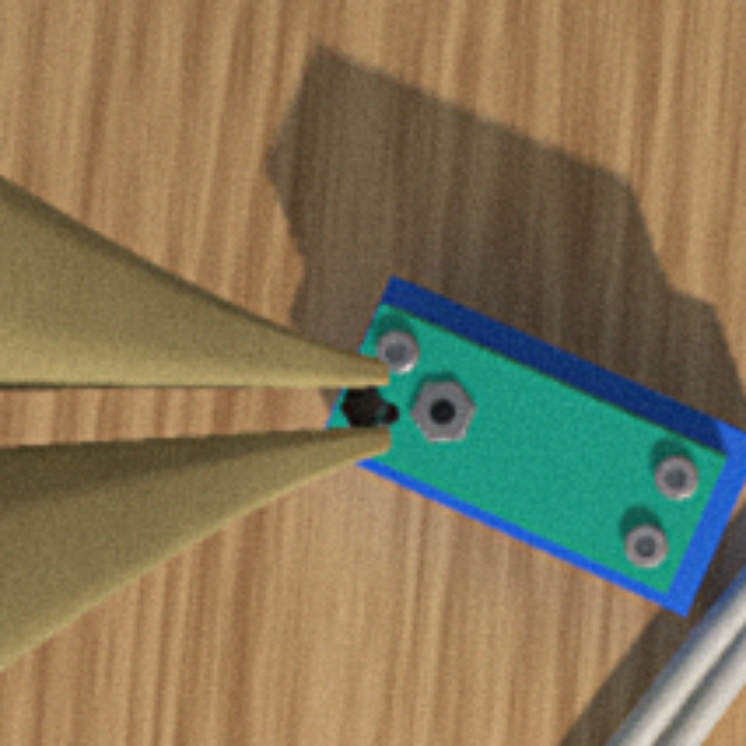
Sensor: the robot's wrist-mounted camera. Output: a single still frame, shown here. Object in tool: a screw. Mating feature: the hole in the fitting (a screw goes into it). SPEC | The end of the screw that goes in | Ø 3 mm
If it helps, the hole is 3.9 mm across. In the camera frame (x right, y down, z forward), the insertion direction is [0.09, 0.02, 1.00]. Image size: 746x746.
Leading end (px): (389, 413)
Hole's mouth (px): (442, 411)
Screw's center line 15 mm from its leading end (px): (363, 406)
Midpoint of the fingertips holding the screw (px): (368, 406)
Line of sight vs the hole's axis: 13 degrees
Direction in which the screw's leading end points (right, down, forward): [0.03, 0.09, 1.00]
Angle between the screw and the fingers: 16 degrees
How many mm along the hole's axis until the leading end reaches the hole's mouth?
Hard to tell from nearly end-on: probably 19 to 41 mm. A side view would settle it.
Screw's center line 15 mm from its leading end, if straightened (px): (356, 415)
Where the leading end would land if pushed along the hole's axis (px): (435, 411)
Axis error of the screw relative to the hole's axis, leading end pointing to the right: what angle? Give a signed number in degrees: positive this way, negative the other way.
-3
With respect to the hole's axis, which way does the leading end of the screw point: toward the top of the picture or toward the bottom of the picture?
Down
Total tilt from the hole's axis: 5 degrees
